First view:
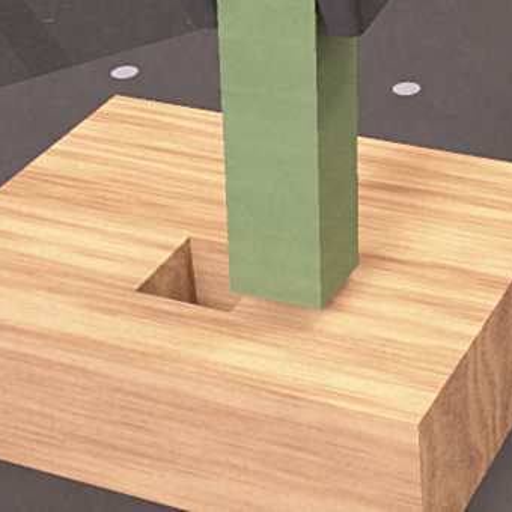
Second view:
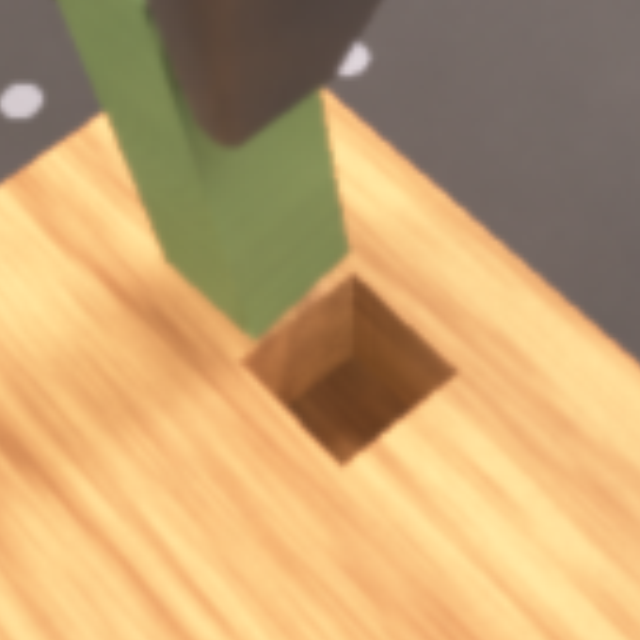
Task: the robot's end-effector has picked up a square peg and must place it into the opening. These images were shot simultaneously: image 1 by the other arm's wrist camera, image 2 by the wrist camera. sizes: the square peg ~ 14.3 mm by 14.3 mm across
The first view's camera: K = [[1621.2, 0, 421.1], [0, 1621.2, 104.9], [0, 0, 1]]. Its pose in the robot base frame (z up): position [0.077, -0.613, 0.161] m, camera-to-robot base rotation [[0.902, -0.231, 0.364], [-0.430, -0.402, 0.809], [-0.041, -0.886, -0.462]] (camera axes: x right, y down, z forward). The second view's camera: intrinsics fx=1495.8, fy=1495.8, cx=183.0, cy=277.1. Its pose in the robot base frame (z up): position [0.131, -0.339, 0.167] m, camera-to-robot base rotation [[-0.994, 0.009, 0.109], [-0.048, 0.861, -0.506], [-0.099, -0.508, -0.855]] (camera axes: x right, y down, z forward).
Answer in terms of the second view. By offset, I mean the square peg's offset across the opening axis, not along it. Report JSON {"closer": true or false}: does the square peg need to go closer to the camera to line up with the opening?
{"closer": true}
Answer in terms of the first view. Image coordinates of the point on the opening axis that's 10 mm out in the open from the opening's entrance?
x=202, y=216
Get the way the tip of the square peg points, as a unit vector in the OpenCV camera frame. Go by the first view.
[-0.01, 0.92, 0.38]
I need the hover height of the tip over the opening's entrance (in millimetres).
2.8 mm
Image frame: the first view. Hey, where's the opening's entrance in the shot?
x=208, y=272
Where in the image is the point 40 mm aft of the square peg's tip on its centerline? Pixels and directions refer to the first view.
x=288, y=21
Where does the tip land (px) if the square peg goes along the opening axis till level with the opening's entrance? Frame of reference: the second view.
x=258, y=270
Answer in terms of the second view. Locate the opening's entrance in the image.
x=348, y=366
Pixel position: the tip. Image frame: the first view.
x=295, y=278
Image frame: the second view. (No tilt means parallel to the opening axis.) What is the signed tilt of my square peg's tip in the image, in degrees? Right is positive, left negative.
5°
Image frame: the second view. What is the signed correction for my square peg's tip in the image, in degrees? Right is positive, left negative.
-5°
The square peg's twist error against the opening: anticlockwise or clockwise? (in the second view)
The twist error is anticlockwise.
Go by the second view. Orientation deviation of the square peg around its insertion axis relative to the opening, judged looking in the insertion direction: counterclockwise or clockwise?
counterclockwise
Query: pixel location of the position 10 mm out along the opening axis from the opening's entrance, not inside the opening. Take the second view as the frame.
x=347, y=320
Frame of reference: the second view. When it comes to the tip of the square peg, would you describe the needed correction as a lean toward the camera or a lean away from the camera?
Toward
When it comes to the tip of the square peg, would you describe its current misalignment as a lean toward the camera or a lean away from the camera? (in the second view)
Away
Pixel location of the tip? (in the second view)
x=256, y=257
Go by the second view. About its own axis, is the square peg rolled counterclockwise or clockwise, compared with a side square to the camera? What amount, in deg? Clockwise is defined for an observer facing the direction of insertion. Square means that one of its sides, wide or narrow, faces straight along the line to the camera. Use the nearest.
Counterclockwise, 29°
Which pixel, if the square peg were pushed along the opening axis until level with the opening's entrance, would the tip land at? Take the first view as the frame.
x=296, y=294
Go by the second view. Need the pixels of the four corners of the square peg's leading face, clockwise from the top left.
x=164, y=261, x=259, y=176, x=350, y=253, x=254, y=342
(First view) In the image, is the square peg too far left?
No
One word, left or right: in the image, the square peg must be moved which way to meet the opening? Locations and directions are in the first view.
left
